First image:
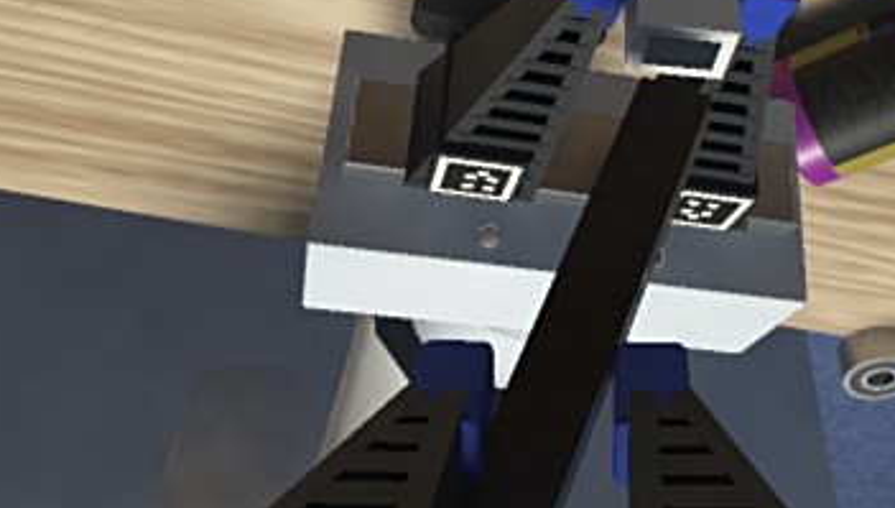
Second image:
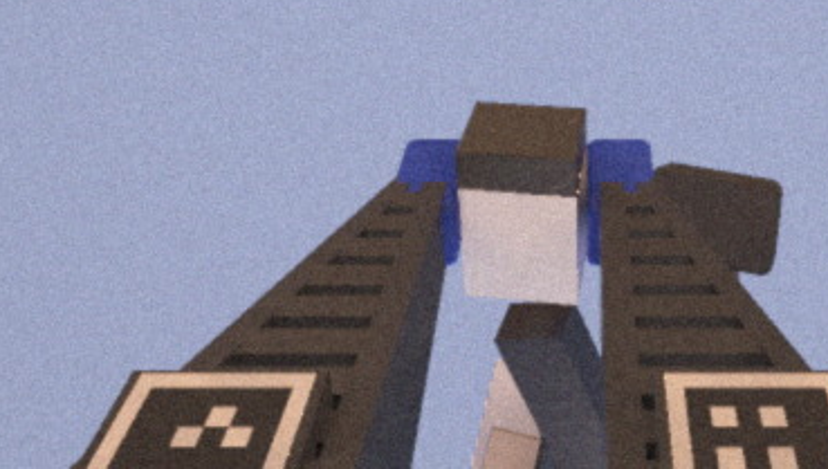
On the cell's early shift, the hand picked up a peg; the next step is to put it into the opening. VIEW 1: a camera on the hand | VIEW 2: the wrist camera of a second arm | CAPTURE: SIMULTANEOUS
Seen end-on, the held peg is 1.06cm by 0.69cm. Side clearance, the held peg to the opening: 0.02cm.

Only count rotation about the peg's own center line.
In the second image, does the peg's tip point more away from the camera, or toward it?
toward
